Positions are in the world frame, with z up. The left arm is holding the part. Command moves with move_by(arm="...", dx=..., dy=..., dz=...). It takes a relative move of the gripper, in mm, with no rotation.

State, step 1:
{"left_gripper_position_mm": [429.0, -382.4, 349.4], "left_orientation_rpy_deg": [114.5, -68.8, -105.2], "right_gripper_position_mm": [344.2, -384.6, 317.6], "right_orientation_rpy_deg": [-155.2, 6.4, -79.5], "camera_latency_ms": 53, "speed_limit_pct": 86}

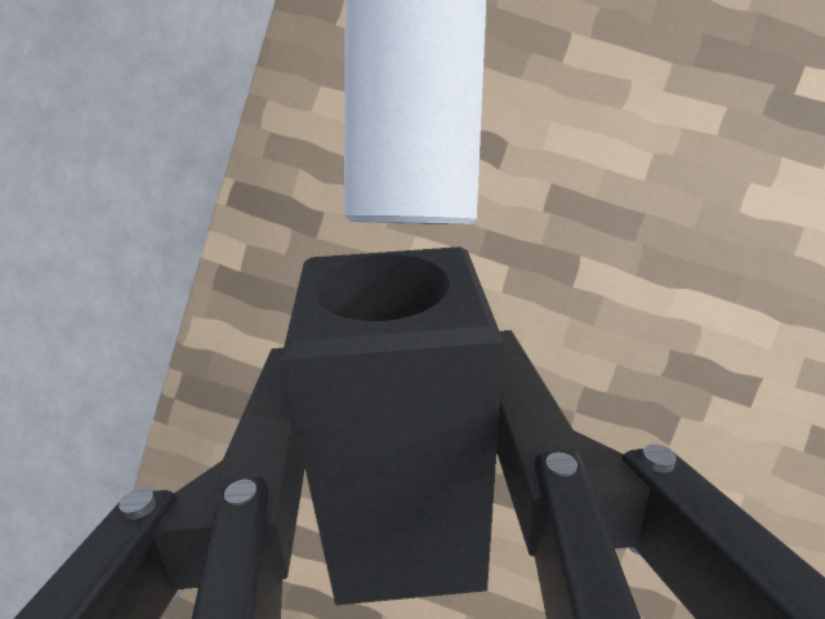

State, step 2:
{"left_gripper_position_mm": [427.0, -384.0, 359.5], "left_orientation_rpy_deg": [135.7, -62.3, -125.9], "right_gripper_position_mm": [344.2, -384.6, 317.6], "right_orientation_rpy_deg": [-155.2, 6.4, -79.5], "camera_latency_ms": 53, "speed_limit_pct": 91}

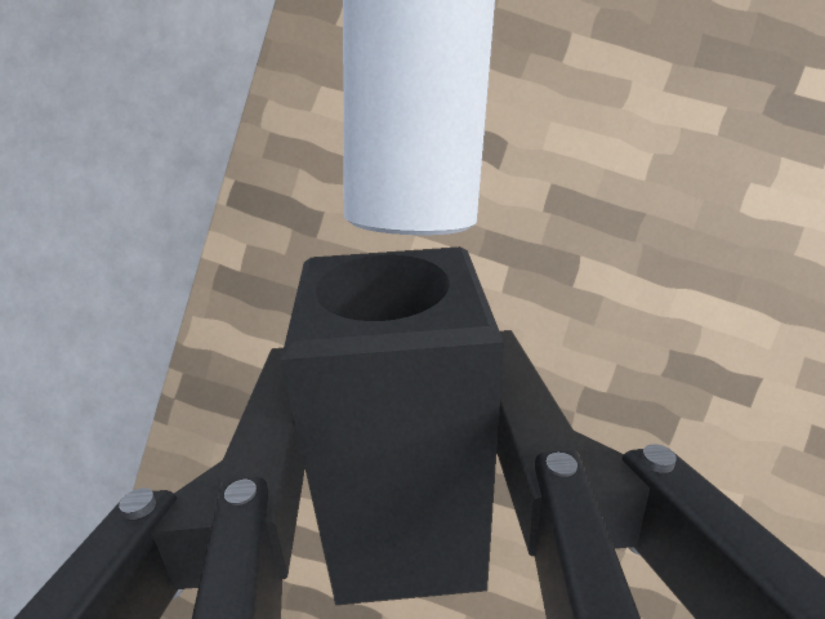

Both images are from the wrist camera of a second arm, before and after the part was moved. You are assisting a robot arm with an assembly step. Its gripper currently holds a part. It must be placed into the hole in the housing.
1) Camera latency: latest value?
53 ms
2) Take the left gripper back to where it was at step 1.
move_by(arm="left", dx=2.0, dy=1.6, dz=-10.1)
